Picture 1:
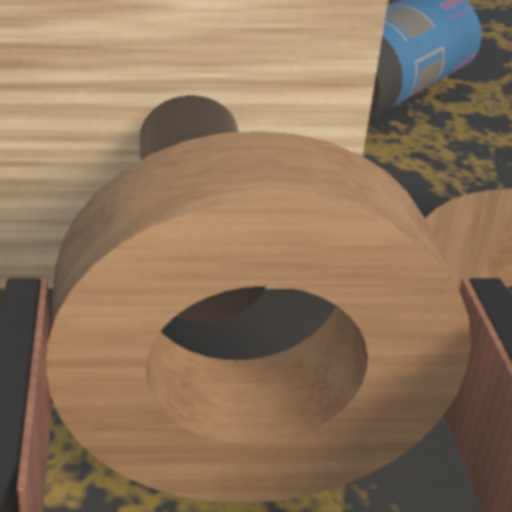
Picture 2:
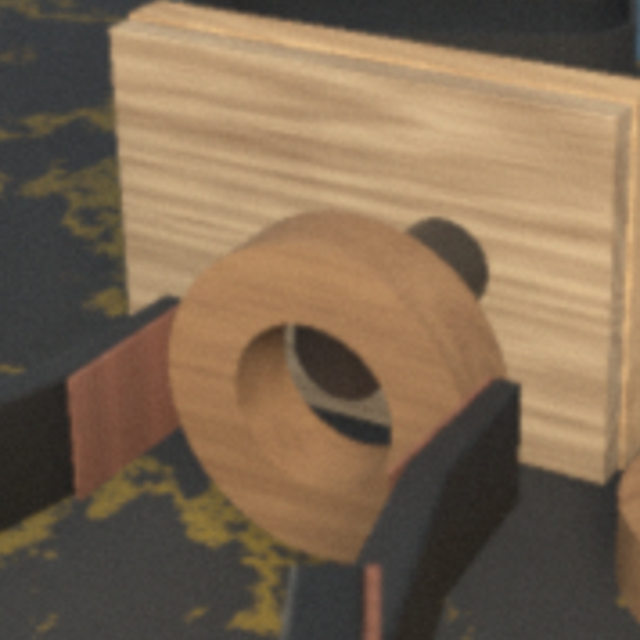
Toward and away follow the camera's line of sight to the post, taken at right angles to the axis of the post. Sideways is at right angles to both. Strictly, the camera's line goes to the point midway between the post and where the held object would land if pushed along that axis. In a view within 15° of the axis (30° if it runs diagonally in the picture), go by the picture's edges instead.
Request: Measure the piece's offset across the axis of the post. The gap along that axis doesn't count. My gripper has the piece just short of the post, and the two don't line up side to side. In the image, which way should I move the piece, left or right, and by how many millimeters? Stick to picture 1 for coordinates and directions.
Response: Left, 5.0 mm
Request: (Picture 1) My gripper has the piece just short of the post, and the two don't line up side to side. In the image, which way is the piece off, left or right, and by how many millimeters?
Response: Right, 5.0 mm
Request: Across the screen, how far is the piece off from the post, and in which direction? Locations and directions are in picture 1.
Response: 5.0 mm to the right
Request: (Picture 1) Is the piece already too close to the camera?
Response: No
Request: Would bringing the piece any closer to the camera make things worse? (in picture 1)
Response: No
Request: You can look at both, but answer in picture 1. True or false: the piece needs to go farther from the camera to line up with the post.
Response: False
